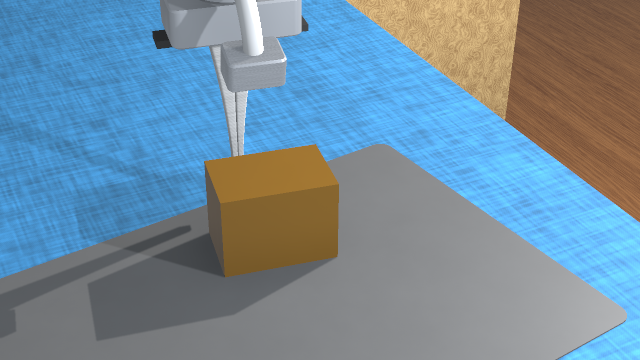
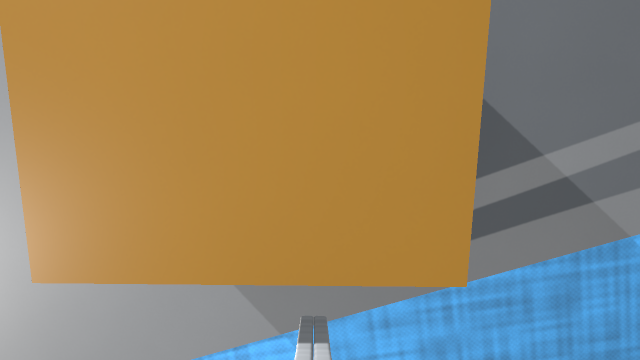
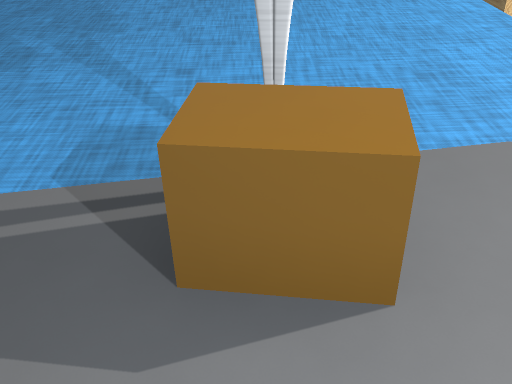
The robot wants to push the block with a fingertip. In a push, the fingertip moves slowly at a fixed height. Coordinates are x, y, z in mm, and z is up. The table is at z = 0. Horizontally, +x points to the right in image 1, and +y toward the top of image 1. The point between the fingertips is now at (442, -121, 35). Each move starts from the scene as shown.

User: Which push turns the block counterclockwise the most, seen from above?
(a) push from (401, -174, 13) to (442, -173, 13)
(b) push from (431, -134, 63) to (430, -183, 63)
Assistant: (b)
